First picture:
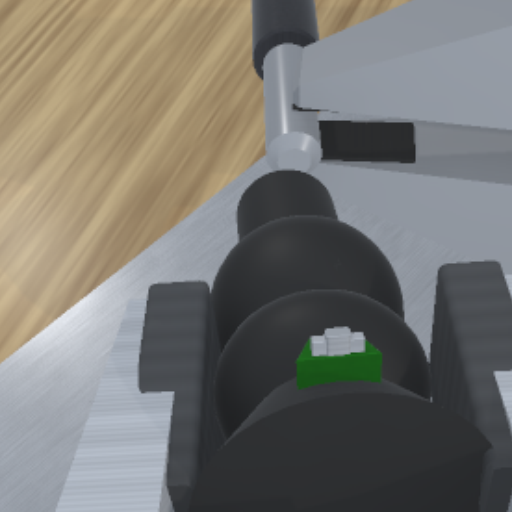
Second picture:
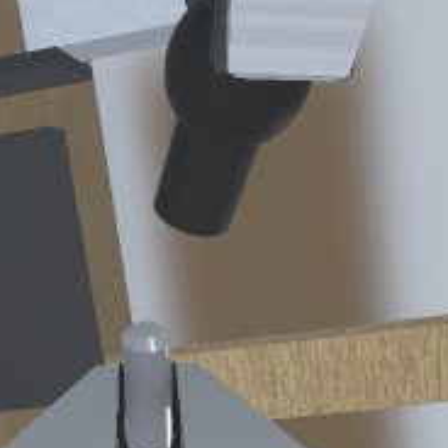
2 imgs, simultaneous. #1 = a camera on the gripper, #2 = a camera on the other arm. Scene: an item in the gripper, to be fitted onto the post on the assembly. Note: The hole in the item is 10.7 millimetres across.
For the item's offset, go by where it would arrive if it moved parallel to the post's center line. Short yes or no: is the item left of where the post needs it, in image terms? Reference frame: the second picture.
No

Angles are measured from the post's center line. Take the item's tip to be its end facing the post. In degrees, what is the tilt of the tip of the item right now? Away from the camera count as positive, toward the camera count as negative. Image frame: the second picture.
+3°

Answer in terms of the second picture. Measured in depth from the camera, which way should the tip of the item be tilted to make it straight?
Toward the camera

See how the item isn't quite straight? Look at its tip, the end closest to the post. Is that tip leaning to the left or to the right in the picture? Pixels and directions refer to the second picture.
Left

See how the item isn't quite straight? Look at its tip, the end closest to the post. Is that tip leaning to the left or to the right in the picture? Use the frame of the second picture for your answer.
Left

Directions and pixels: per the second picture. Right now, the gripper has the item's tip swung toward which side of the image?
Left

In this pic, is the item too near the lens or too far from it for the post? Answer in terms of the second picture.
Too far

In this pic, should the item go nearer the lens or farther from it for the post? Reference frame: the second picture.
Nearer
